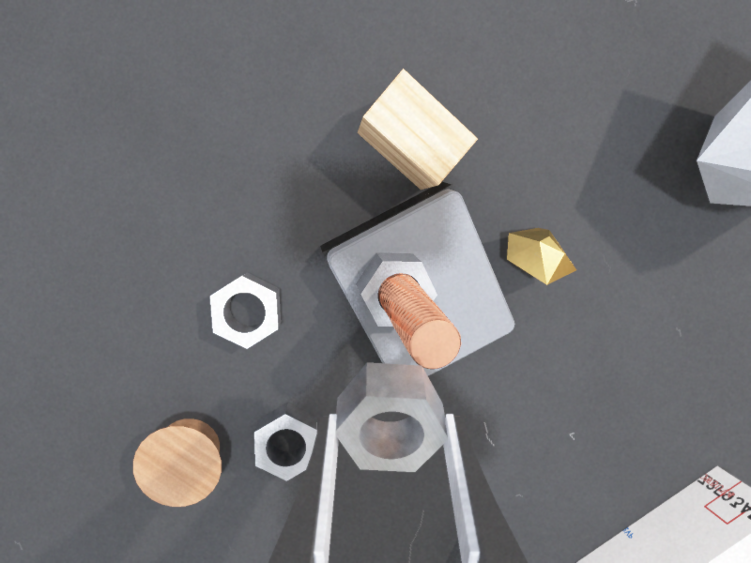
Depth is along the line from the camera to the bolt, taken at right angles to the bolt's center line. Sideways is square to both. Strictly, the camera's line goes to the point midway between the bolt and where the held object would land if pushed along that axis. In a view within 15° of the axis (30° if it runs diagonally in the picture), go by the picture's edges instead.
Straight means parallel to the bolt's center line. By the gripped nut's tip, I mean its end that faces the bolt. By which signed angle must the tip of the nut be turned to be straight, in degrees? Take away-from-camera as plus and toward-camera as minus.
+6°
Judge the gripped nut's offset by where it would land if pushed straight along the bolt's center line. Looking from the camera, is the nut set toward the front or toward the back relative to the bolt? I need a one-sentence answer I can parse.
It is set toward the back.
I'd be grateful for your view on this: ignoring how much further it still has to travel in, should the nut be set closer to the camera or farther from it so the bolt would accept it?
closer
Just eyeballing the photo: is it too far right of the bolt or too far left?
It's too far left.
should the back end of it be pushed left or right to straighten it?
right
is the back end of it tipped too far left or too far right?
left
